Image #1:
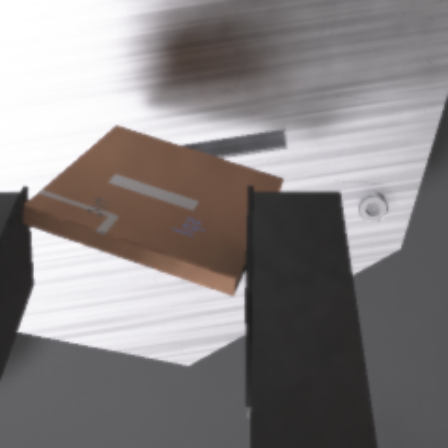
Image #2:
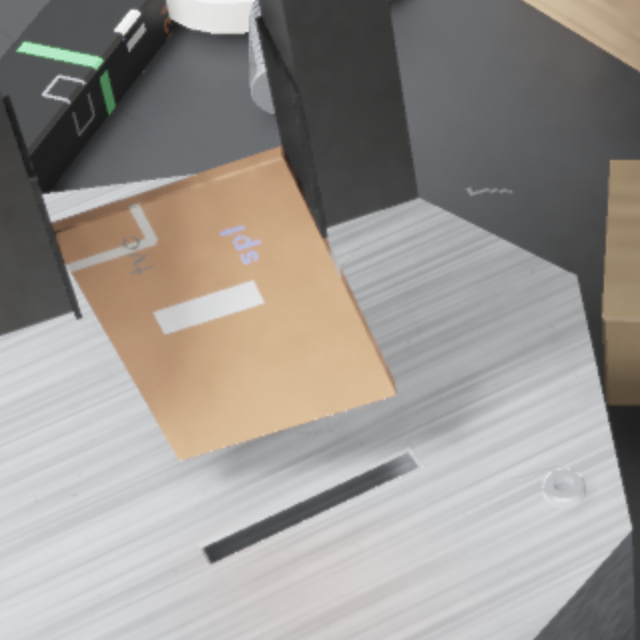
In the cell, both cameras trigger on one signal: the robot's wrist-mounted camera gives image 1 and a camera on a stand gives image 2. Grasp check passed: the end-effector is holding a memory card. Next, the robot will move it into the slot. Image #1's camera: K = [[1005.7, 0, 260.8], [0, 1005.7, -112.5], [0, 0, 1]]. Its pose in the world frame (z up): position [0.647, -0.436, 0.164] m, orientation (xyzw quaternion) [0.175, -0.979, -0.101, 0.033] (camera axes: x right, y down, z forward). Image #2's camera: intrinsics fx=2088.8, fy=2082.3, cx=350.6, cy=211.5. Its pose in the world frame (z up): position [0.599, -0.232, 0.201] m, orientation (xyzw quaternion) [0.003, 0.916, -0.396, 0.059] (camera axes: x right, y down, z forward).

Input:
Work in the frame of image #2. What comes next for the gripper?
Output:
Swing the memory card's tail end 13 degrees to the right and 8 degrees toward the viewer, pivoting on its leading end. Turn it 23 degrees anticlockwise, as seen from its tail end. Move the memory card 0.8 mm to the right and 3.7 mm toward the viewer. Then slide it straight in.

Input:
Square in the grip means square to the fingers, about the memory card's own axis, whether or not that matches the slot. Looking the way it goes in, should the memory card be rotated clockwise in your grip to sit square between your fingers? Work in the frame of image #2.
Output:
No

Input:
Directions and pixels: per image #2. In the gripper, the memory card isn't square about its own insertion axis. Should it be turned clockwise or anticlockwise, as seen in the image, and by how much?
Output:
anticlockwise, 15°
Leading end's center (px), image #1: [197, 158]
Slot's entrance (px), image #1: [201, 151]
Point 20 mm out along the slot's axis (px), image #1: [196, 225]
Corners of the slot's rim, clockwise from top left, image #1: [117, 156], [283, 131], [286, 146], [120, 172]
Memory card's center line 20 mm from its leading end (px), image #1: [157, 210]
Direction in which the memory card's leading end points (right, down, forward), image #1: [0.17, -0.04, 0.99]
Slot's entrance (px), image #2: [311, 505]
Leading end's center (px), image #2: [287, 422]
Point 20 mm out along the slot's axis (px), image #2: [286, 378]
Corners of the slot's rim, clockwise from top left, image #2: [201, 545], [407, 450], [418, 465], [211, 562]
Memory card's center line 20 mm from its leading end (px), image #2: [213, 281]
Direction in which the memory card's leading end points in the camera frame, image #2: [0.35, 0.75, 0.56]
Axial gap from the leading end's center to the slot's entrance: 9.4 mm
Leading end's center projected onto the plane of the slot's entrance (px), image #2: [298, 480]
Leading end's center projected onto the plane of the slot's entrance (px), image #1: [199, 127]

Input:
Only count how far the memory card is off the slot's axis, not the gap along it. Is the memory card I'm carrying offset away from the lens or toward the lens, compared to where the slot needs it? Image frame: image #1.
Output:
It's offset toward the lens.
